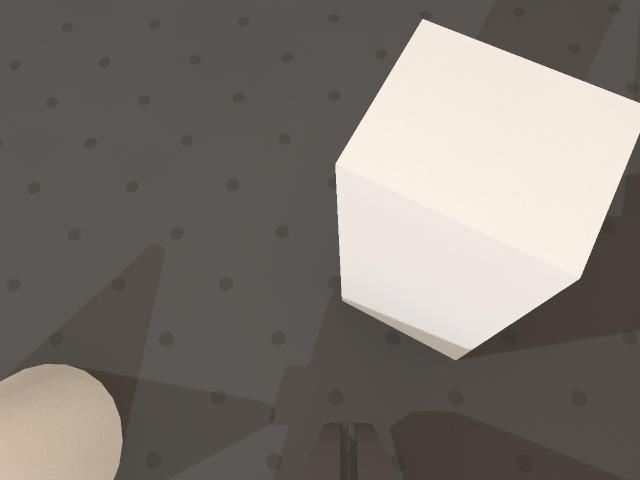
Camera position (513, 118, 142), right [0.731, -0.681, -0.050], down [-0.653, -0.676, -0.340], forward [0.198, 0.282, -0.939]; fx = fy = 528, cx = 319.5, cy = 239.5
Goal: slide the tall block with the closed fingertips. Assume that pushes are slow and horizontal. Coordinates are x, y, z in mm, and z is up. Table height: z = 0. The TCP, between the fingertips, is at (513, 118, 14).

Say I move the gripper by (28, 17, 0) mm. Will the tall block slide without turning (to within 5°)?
No.
